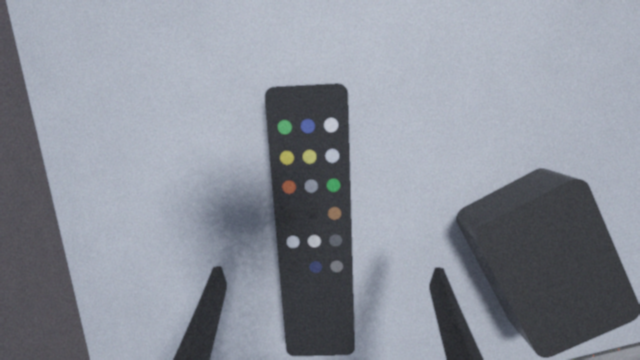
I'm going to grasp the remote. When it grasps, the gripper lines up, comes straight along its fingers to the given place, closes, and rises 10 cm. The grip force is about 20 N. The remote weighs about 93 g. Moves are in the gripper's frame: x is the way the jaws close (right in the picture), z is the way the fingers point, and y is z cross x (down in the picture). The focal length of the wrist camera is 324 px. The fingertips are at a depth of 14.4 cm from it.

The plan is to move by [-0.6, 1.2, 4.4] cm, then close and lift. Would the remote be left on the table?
No.

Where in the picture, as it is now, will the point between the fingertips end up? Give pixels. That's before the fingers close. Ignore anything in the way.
[316, 221]

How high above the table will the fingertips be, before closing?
1.1 cm

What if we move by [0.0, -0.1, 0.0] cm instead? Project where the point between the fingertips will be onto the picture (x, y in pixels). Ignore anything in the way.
[327, 274]

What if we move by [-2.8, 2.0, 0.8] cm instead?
[272, 285]

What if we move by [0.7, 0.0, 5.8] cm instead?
[339, 191]

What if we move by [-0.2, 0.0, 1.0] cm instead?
[324, 257]
